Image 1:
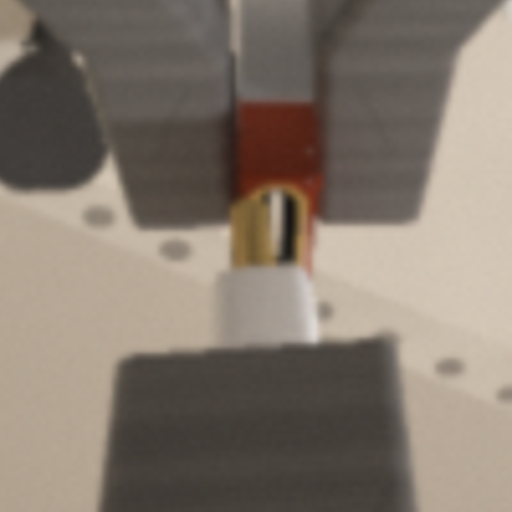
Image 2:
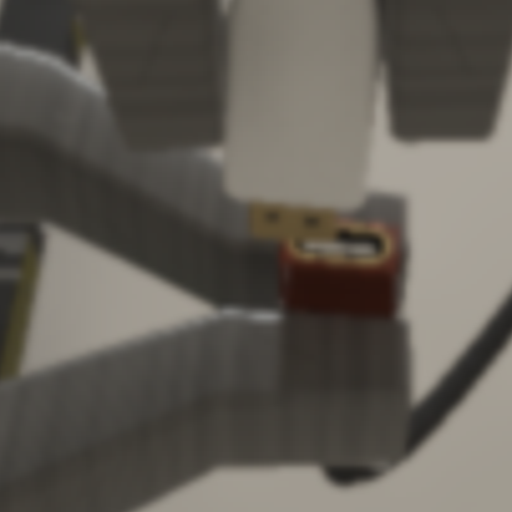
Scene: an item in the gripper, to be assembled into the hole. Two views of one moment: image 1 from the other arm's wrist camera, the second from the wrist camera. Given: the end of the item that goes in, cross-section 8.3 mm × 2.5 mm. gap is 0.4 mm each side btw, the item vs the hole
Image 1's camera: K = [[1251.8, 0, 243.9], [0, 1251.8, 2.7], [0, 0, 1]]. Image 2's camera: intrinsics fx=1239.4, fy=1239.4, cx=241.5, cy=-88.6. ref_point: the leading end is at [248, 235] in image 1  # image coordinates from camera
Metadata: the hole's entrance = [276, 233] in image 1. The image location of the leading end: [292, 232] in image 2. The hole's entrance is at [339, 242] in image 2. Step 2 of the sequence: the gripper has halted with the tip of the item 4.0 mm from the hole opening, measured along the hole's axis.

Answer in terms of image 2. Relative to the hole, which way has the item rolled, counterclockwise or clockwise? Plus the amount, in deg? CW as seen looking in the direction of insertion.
counterclockwise, 1 deg

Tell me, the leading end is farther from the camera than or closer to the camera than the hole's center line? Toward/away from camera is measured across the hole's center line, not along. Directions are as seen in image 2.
closer

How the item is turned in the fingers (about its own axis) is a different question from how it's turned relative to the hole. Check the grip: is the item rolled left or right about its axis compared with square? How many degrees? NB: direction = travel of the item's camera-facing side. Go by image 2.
left, 6 deg

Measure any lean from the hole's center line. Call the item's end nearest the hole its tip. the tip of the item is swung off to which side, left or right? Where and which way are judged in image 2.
left

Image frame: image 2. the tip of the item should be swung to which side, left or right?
right

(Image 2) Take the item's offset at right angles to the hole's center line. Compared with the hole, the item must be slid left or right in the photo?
Right

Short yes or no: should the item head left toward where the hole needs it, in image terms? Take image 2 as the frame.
No

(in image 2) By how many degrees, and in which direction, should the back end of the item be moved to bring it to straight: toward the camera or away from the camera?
5°, toward the camera
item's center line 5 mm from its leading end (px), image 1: [256, 297]
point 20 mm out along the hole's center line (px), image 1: [283, 486]
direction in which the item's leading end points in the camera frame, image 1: [-0.09, -0.66, 0.74]
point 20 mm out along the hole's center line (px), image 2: [336, 105]
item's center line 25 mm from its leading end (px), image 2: [304, 30]
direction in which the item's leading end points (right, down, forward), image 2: [-0.02, 0.82, 0.58]
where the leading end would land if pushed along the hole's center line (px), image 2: [293, 257]
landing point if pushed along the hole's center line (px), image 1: [248, 191]

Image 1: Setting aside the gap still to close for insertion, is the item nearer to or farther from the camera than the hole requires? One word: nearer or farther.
nearer

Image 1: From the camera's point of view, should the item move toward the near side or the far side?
Toward the far side.
